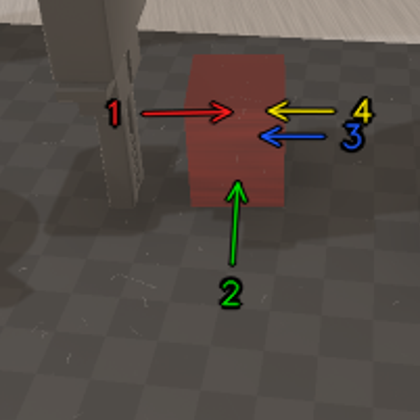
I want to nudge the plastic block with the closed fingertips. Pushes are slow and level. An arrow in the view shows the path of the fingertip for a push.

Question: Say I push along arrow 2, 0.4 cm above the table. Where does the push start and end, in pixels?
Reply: From (232, 263) to (237, 183)

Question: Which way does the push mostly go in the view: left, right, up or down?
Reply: up

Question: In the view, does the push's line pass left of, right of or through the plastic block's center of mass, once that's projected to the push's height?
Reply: Through it

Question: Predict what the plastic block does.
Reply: It slides along with almost no turn.
